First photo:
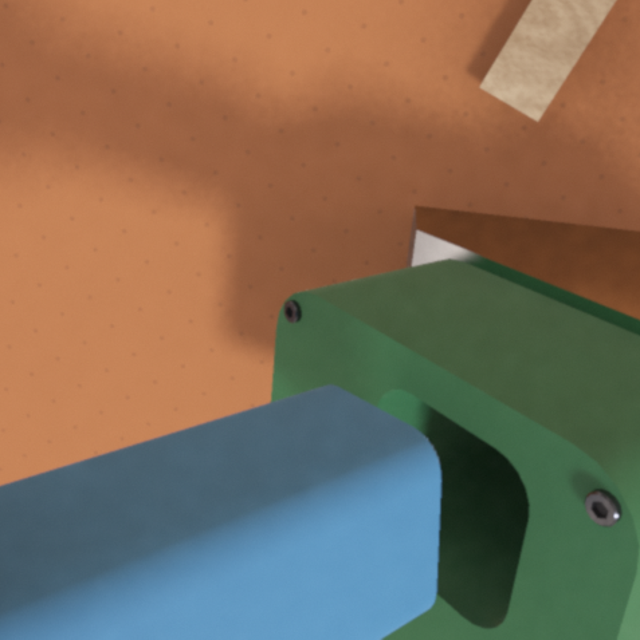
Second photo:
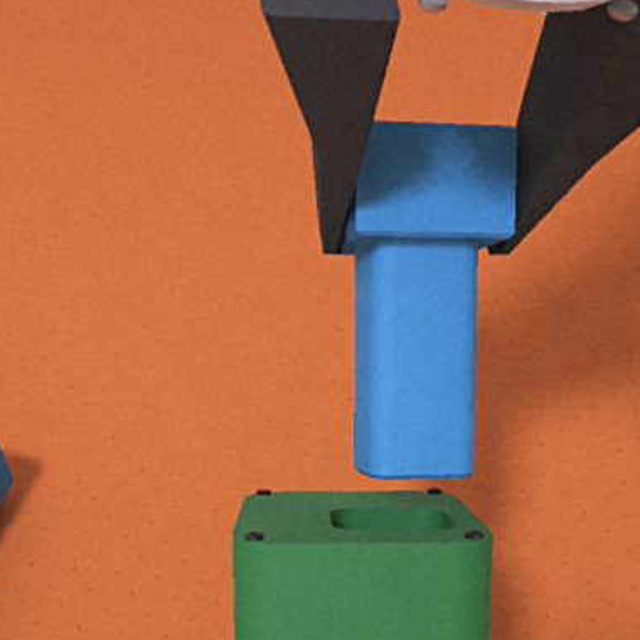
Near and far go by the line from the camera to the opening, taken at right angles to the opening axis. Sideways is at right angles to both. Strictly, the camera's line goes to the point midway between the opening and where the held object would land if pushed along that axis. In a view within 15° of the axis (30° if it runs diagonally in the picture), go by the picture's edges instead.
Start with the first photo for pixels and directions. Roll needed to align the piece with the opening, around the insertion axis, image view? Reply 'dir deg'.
cw 8

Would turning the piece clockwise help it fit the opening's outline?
Yes.

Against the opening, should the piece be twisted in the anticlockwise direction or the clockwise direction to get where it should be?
clockwise

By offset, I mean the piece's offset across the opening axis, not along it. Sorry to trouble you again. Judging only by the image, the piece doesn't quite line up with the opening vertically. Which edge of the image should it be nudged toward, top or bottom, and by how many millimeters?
Bottom, 5.9 mm

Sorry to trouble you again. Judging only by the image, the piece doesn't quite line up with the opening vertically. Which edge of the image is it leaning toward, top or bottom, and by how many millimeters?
Top, 5.9 mm

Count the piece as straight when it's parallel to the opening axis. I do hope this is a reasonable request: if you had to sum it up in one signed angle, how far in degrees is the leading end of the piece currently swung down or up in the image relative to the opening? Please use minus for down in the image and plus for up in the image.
-2°

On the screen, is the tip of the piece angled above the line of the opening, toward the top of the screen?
No
